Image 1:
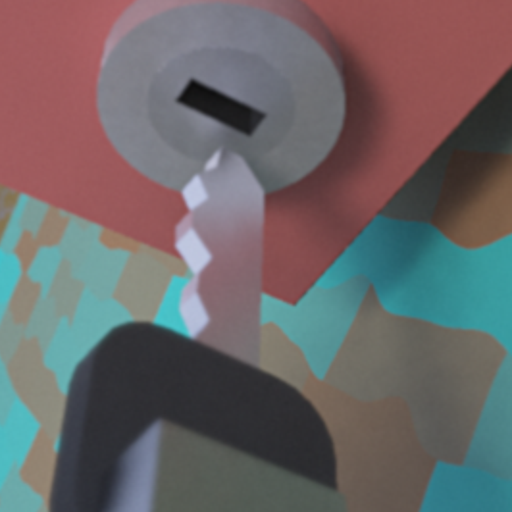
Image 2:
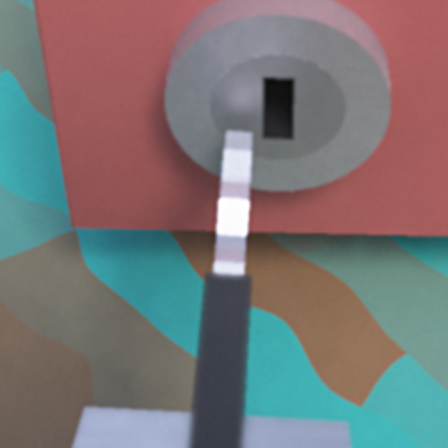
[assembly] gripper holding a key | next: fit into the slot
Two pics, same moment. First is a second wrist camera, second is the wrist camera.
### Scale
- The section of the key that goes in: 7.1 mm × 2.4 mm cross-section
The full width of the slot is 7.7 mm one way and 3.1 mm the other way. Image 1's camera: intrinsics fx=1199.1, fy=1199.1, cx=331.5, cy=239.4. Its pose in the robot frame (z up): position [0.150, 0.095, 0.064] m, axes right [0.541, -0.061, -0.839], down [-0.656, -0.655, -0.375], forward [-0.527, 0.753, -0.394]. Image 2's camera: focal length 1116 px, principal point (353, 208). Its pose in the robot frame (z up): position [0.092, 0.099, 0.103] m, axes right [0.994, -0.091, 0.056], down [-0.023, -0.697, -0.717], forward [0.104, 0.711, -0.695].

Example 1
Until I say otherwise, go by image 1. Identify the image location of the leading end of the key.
(224, 160)

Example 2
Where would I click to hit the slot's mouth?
(221, 107)

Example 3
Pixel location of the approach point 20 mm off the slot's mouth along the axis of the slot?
(210, 270)

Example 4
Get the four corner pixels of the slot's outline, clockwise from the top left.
(191, 77), (267, 114), (250, 136), (174, 101)

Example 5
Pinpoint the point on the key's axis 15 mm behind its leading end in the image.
(216, 281)

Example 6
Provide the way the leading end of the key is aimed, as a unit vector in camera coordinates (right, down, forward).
[-0.02, -0.70, 0.72]

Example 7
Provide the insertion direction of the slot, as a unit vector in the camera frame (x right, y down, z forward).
[-0.02, -0.70, 0.72]

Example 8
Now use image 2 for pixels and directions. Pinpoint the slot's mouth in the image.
(278, 108)

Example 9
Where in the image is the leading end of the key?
(238, 140)

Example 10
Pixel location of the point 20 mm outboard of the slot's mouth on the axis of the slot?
(272, 260)

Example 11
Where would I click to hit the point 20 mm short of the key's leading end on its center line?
(226, 296)

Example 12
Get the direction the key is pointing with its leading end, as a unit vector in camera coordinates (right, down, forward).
[-0.02, -0.70, 0.72]

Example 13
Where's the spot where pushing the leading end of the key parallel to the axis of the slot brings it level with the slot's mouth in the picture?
(239, 127)

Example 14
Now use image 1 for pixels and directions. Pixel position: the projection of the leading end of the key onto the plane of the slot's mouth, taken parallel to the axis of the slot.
(225, 146)

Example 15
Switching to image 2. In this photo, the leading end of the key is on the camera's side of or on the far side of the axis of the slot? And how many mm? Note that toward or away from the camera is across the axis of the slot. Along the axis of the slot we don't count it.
2.6 mm to the far side

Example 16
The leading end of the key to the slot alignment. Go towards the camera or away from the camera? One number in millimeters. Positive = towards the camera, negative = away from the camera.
2.6

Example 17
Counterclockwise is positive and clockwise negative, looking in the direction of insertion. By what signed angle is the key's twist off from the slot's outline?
-4.1°

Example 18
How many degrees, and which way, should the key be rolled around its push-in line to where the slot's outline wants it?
4.1° counterclockwise.

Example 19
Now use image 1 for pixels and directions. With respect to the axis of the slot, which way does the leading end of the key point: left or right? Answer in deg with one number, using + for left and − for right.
0.0
